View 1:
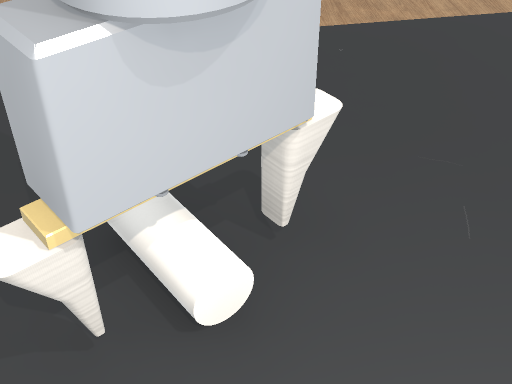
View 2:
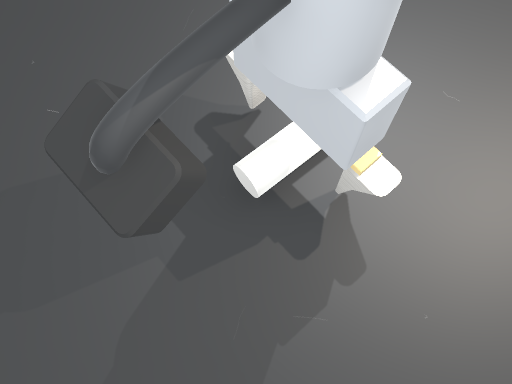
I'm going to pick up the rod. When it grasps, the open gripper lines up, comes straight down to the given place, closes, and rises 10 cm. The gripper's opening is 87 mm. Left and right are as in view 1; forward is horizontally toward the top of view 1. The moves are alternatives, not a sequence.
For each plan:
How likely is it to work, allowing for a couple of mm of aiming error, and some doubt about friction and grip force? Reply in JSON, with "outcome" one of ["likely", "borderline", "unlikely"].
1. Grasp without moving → {"outcome": "likely"}
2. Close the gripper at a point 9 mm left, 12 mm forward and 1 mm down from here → {"outcome": "likely"}
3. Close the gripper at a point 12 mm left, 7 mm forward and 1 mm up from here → {"outcome": "likely"}
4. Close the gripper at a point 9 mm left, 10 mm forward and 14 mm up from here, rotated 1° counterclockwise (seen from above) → {"outcome": "unlikely"}
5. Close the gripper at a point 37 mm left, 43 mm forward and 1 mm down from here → {"outcome": "borderline"}
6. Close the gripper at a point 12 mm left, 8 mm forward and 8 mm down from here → {"outcome": "likely"}
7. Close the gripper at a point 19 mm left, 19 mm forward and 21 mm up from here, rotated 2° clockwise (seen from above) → {"outcome": "unlikely"}
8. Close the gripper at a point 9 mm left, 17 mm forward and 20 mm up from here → {"outcome": "unlikely"}
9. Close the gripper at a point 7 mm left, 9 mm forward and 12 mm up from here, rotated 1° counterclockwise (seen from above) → {"outcome": "unlikely"}
